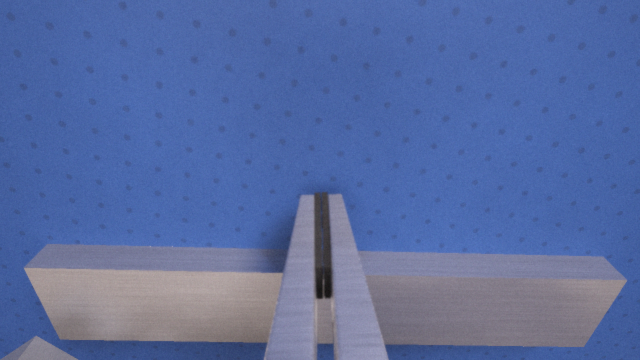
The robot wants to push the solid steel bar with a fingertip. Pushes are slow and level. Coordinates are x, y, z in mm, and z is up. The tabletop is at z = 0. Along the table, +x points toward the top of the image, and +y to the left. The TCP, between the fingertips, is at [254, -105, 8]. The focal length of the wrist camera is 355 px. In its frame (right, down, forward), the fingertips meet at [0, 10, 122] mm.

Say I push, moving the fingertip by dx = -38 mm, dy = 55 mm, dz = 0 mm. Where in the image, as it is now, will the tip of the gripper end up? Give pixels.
[182, 289]

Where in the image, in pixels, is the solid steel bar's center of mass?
[330, 298]

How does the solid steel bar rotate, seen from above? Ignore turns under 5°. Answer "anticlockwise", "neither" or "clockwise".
anticlockwise
